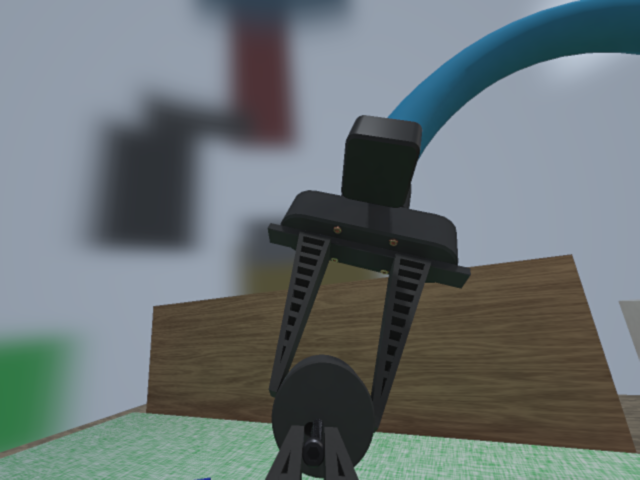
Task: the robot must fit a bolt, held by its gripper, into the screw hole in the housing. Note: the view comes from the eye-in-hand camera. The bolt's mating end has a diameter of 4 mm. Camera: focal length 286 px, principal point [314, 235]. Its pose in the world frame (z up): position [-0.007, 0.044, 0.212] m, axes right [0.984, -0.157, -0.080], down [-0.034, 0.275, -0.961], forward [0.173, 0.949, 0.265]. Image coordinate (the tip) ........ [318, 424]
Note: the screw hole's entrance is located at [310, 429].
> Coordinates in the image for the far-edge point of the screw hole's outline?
[310, 437]

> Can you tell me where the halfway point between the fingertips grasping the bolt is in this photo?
[313, 444]

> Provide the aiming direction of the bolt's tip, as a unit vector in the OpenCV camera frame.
[0.05, 0.37, 0.93]

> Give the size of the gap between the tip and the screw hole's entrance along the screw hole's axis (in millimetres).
0.3 mm

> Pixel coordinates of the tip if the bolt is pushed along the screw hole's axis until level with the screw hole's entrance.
[318, 424]

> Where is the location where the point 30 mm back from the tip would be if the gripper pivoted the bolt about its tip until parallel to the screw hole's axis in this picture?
[318, 462]

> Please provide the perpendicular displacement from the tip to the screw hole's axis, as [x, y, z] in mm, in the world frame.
[-2.9, 0.4, -1.5]

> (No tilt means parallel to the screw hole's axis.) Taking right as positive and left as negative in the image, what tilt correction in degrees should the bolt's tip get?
-2°

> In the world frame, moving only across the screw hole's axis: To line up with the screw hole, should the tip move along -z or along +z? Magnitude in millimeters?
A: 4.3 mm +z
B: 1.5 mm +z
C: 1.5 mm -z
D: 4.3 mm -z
C

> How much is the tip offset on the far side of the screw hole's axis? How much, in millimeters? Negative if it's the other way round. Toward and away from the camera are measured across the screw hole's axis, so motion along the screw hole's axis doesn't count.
-1.8

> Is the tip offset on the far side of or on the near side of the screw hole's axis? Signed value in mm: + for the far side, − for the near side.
-1.8

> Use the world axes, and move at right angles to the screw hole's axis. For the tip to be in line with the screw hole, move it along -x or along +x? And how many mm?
-x, 2.9 mm

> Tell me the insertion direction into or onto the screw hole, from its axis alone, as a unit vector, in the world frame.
[0.17, 0.99, -0.03]

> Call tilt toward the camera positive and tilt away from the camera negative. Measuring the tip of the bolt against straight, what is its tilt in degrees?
-5°

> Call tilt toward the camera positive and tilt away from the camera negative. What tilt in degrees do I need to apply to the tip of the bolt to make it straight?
+5°
